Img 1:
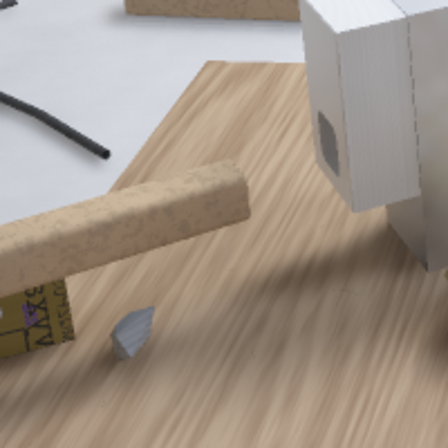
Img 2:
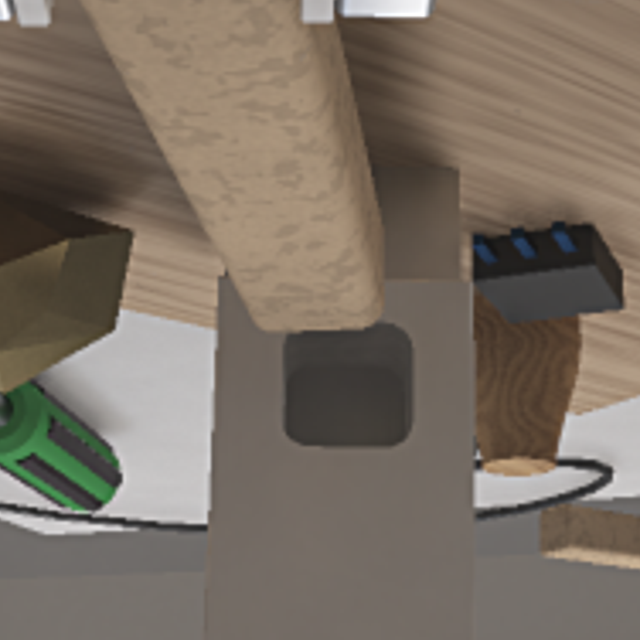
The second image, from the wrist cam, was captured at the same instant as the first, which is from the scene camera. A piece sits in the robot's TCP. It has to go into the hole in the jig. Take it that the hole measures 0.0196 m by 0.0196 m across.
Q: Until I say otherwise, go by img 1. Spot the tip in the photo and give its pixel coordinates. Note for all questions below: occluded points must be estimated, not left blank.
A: x=239, y=188
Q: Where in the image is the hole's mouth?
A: x=328, y=143
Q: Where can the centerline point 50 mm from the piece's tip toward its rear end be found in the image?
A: x=86, y=234
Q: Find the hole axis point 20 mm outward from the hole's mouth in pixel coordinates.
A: x=270, y=158
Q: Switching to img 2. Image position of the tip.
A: x=317, y=268
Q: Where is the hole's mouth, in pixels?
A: x=347, y=383
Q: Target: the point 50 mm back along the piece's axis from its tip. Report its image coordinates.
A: x=252, y=90
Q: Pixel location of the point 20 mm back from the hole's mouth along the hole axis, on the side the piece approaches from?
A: x=351, y=339
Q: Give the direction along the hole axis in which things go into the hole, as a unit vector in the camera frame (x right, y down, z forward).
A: [0.10, 0.26, 0.96]
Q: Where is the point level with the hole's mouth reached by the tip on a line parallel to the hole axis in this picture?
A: x=316, y=349
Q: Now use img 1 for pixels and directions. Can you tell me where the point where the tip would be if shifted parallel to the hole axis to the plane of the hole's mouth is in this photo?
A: x=334, y=163
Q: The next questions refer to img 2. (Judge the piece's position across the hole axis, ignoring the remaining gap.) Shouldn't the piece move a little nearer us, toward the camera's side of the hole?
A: Yes
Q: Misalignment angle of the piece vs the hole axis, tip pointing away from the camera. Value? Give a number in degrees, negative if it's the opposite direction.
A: 1.8
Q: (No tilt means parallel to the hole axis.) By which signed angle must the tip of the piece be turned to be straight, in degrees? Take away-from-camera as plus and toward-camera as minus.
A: -1.8°
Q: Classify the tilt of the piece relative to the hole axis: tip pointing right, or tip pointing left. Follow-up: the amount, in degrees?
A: Right, 7.1°
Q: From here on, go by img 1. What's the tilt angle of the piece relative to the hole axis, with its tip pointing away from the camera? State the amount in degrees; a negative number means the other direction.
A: 7.1
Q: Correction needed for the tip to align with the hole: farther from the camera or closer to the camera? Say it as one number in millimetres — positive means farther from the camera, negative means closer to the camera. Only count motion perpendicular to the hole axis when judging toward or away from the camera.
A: 1
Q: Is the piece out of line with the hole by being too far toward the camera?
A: Yes
